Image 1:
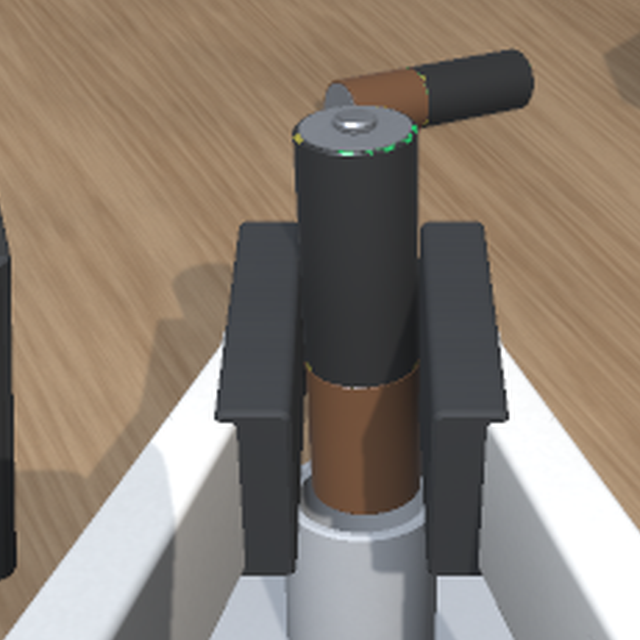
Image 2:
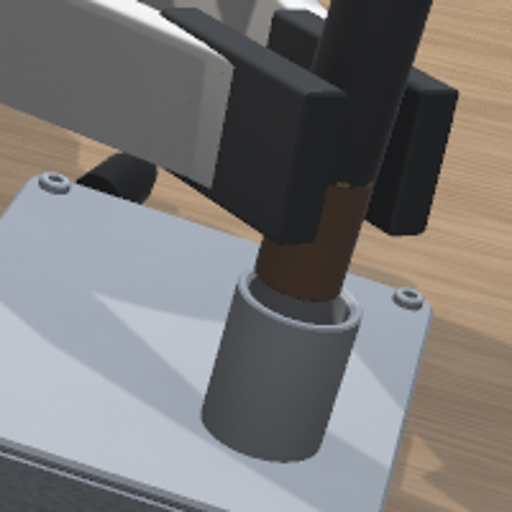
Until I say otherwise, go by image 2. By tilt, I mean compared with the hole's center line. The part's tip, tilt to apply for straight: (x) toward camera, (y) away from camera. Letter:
y
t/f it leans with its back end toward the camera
false
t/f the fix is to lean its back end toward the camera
true
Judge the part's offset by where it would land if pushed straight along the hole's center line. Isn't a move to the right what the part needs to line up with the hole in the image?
Yes
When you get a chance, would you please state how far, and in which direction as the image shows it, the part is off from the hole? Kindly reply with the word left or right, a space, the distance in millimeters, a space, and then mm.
left 1.3 mm
